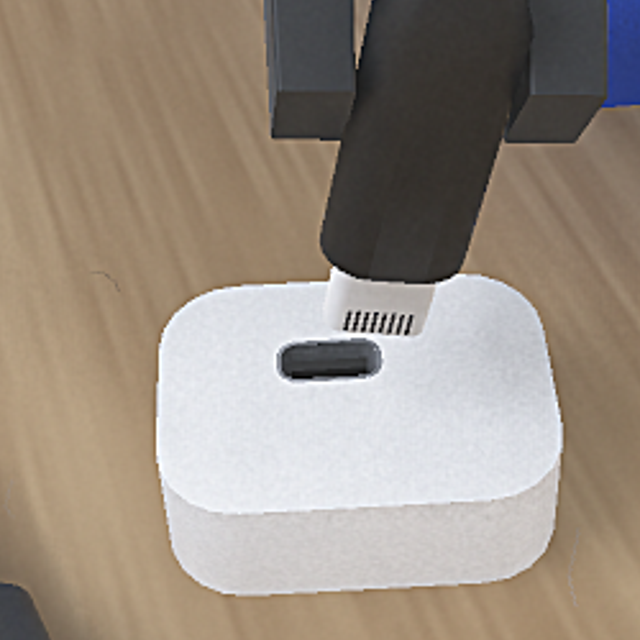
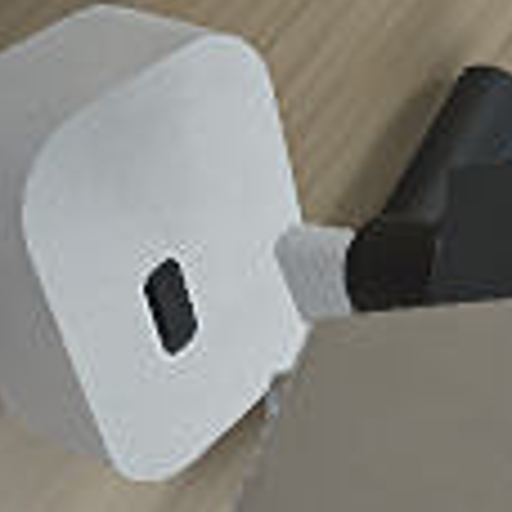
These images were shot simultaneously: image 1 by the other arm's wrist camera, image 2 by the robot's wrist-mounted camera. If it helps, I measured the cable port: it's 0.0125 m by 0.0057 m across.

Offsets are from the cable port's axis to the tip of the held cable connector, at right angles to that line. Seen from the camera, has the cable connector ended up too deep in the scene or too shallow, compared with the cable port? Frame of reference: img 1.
Too shallow
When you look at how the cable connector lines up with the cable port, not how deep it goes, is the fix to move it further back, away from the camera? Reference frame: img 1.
Yes
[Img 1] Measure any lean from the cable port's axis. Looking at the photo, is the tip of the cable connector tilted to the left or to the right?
To the left.
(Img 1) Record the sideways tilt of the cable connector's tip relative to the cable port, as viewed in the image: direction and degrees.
Left, 11°
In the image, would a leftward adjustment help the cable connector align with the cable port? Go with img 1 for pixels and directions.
Yes
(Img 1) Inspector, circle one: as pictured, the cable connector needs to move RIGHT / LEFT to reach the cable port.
Left
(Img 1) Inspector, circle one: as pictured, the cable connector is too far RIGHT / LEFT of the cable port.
Right
